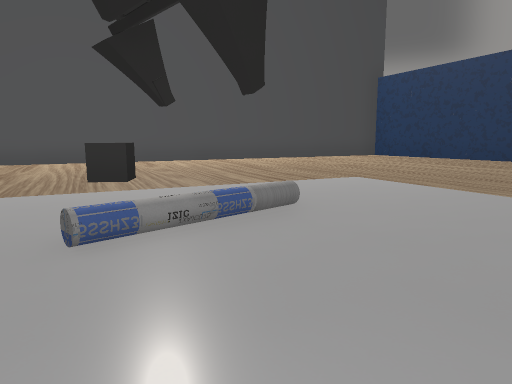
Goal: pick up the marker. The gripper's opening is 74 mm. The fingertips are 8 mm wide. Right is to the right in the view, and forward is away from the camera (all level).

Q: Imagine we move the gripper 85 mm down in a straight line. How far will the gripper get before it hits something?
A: About 66 mm
